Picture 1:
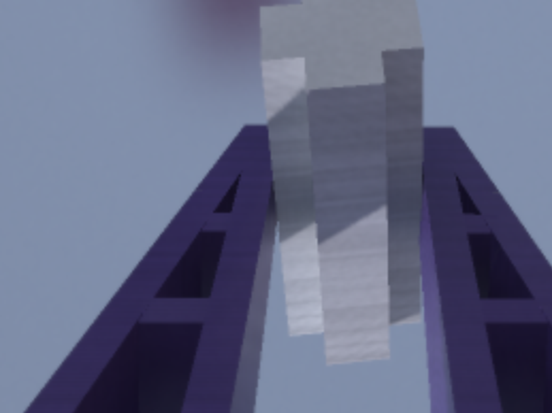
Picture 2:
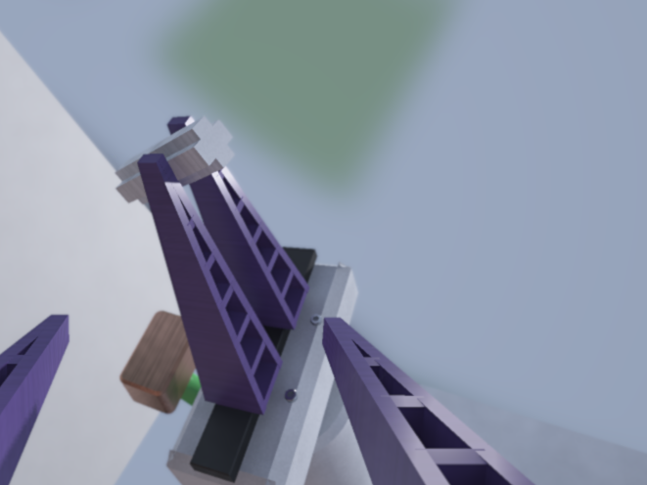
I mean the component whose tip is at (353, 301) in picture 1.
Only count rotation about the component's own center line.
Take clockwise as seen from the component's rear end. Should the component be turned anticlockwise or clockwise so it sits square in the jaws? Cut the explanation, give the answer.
clockwise
